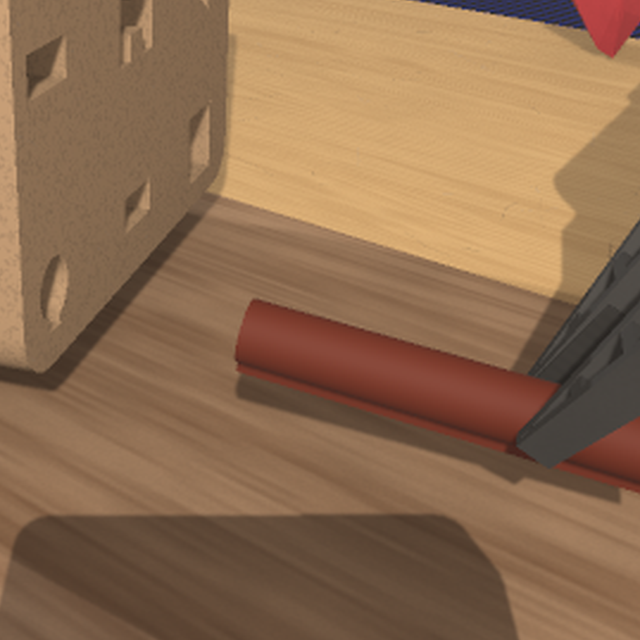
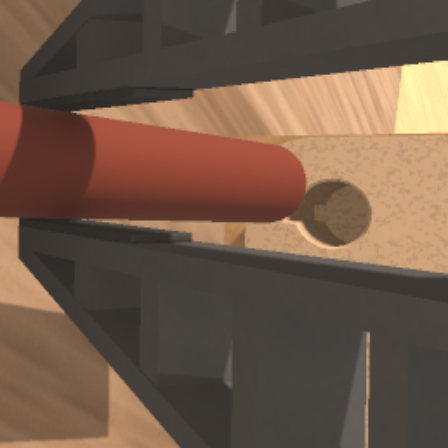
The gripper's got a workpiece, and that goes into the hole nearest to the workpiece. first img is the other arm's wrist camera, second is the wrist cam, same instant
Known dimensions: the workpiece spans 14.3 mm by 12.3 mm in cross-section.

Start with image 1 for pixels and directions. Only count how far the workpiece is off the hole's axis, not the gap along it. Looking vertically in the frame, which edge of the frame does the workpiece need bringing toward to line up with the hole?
The top edge
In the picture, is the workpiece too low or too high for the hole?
It's too low in the picture.
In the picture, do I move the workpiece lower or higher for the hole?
Move it higher in the picture.
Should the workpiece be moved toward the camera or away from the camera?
away from the camera
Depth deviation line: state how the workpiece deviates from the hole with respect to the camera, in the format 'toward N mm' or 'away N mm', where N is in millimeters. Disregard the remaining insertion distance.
toward 4.0 mm
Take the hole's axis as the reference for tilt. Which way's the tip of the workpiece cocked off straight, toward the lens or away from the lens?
Toward
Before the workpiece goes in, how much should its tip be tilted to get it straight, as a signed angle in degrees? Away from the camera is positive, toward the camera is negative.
+3.4°
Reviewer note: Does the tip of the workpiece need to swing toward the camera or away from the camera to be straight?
The tip needs to swing 3.4° away from the camera.
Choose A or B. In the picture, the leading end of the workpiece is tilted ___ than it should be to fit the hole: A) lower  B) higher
B
